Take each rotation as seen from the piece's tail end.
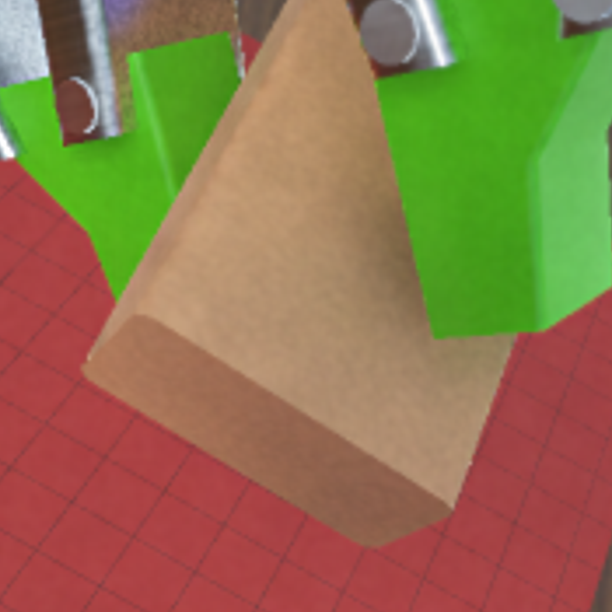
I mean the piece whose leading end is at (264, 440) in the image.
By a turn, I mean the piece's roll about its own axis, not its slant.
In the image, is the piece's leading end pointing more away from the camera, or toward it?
toward
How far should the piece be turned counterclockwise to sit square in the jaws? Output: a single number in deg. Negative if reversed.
26.9
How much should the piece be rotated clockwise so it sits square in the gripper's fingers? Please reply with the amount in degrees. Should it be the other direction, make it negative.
-26.9
